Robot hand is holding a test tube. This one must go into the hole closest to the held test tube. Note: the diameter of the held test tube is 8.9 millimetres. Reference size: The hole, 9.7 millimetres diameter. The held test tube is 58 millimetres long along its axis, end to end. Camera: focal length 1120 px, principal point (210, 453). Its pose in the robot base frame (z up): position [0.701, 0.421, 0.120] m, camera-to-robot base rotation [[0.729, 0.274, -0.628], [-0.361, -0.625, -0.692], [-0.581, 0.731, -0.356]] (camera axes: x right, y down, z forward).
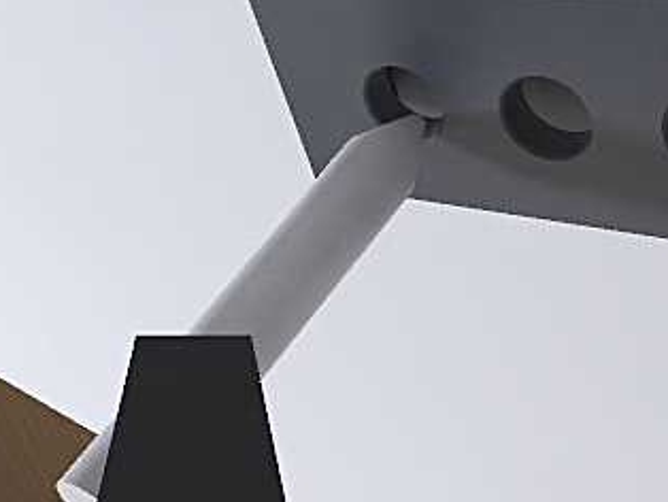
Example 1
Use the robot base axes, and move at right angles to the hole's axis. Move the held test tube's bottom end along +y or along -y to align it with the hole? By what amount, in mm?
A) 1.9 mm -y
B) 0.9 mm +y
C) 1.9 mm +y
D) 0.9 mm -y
C
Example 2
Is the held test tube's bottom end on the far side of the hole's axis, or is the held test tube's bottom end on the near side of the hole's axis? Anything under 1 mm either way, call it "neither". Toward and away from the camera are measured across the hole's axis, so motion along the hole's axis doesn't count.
neither
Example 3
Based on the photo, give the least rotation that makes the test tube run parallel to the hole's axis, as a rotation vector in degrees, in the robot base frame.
[0, 0, 0]
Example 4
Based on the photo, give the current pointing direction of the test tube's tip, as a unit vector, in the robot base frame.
[0.00, 0.00, -1.00]
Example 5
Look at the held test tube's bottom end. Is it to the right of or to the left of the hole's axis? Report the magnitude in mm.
right, 2.4 mm
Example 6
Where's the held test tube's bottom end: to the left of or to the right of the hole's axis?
right
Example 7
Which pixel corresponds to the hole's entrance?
(402, 105)
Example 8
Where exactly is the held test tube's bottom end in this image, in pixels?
(416, 122)
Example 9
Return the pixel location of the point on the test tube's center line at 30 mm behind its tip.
(265, 305)
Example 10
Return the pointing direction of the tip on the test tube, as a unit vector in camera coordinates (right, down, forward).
[0.58, -0.73, 0.36]
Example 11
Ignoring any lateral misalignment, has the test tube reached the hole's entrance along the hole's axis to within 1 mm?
yes
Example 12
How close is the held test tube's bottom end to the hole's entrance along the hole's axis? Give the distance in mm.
0.2 mm
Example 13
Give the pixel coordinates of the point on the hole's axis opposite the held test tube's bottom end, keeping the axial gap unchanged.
(402, 106)
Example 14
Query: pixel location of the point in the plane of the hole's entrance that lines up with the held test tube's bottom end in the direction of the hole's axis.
(417, 121)
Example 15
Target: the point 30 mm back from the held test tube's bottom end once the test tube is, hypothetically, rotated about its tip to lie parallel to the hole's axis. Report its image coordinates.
(265, 305)
